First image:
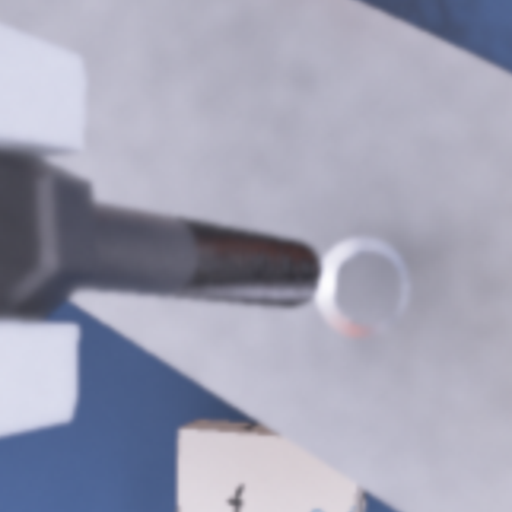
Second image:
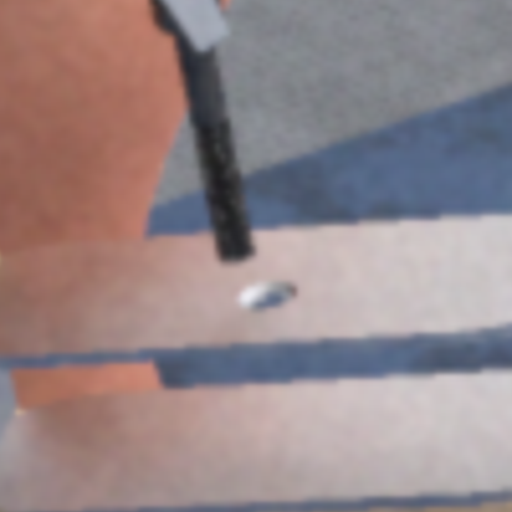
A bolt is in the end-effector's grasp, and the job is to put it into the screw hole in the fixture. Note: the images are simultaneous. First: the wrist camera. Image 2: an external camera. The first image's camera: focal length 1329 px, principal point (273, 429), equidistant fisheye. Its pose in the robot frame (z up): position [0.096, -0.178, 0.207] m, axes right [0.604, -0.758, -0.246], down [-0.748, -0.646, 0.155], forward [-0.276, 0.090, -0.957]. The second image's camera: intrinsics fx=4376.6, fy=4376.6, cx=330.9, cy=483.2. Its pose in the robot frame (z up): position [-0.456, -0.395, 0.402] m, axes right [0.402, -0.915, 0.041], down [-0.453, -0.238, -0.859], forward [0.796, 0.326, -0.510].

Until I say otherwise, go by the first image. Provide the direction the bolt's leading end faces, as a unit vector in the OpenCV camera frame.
[0.43, -0.05, 0.90]
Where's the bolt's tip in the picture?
(294, 274)
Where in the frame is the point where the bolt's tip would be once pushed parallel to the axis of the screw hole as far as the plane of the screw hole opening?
(327, 278)
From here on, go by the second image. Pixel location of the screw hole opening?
(268, 295)
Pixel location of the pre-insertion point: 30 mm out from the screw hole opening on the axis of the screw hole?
(232, 114)
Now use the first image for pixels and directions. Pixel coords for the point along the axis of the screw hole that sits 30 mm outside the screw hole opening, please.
(203, 266)
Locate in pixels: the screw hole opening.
(362, 287)
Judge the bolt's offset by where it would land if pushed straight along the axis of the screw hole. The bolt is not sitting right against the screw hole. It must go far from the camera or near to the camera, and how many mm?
Near to the camera, by 3.5 mm.
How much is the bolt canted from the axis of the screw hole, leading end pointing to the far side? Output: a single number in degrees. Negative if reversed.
0
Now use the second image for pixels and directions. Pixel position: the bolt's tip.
(237, 256)
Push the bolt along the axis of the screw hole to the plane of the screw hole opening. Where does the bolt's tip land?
(245, 299)
